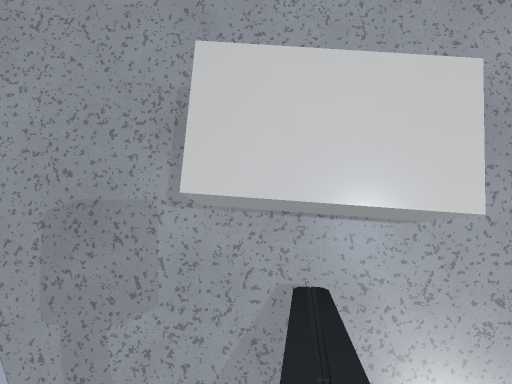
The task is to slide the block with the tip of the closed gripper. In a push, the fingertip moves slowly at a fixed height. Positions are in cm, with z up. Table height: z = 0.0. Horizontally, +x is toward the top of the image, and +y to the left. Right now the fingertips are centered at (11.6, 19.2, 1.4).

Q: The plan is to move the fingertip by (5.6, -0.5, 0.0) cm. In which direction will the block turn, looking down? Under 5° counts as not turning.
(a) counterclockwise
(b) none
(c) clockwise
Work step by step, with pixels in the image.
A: The push goes from (309, 291) to (317, 155).
In the image, it goes mostly up.
The center of mass is at (322, 141). Projected to the push's height, it's at (319, 147).
The push's line passes through the center of mass.
Pushing up, through the center of mass, slides it with almost no turn.
Answer: b
